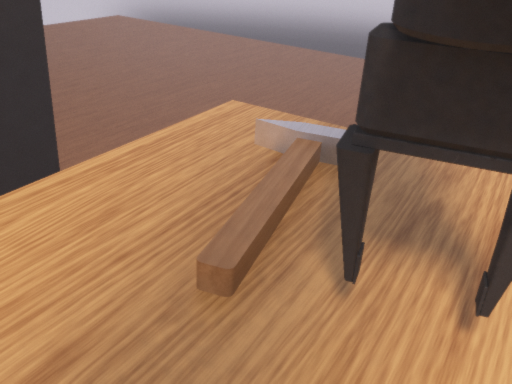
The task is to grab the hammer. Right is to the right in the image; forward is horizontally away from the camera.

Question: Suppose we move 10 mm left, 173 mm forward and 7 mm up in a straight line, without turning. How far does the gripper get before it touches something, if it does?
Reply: All the way
